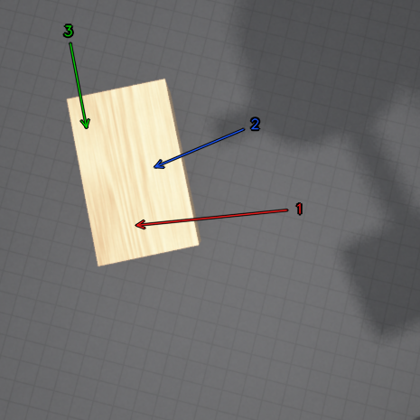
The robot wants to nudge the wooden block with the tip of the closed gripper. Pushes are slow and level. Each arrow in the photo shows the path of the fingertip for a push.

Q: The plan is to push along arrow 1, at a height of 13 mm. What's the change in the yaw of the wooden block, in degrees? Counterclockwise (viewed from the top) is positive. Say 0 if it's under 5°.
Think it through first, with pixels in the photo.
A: The push goes from (287, 210) to (136, 225).
In the photo, it goes mostly left.
The center of mass is at (137, 173).
The push's line passes below the center of mass.
Pushing left, below the center of mass, turns it clockwise.
Answer: -36
